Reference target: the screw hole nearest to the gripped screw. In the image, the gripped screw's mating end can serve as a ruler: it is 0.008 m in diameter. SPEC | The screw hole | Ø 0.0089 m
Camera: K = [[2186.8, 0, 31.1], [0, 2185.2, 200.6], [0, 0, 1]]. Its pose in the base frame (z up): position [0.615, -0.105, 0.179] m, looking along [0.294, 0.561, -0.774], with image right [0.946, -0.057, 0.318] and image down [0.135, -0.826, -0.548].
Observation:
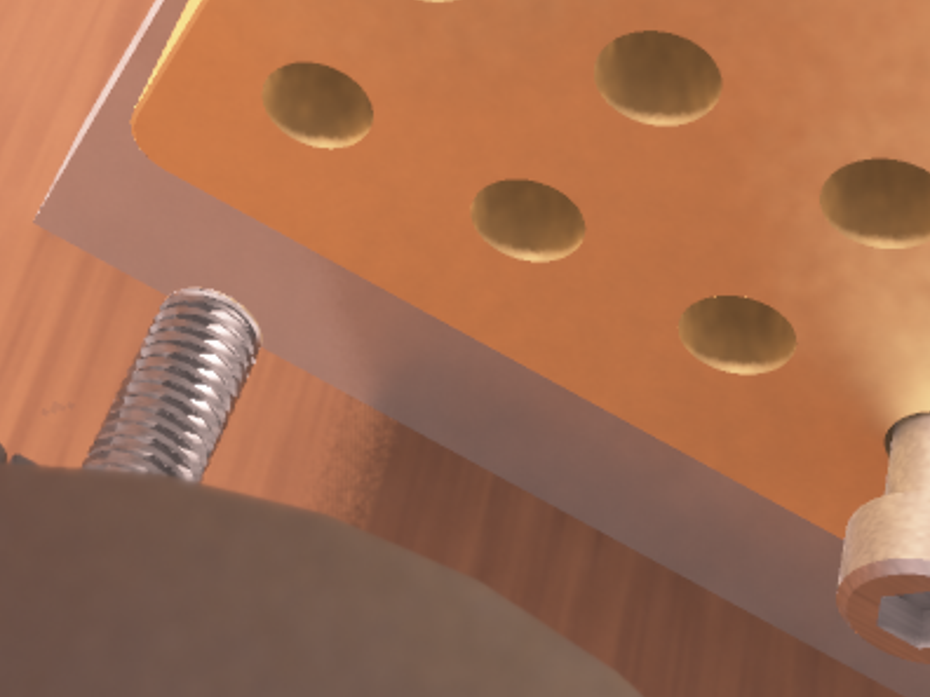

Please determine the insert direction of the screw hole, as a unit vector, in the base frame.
[0.43, 0.90, 0.00]

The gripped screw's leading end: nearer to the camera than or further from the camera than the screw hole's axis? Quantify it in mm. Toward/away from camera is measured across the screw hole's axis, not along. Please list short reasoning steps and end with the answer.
Leading end at (212,323), screw hole at (317,106)
Gap along the axis ≈ 21.5 mm
Pushed straight in, it lands at (295,126)
Its miss has a component of 26.7 px further from the camera
Scale that way ≈ 8.99 px/mm
Offset = 26.7 / 8.99 = 3.0 mm
Answer: further, 3.0 mm

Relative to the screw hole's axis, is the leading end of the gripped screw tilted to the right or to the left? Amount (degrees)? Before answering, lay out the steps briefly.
Leading end at (212,323)
10 mm back along its center line: (164,425)
If it were straight, that would be at (168,427)
The difference has a component of 4.6 px to the left
At about 14.49 px/mm, that's 4.6 / 14.49 = 0.3 mm
Its rear end leans asin(0.3 / 10) = 2° that way, so its leading end points to the right
Answer: right, 2°

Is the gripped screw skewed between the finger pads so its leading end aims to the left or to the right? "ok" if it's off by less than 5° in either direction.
ok

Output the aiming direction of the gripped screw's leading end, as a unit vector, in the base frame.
[0.46, 0.89, 0.00]
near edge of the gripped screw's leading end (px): (225,292)
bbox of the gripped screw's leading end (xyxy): [162, 285, 262, 360]
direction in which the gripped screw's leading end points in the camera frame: [0.39, -0.67, 0.63]
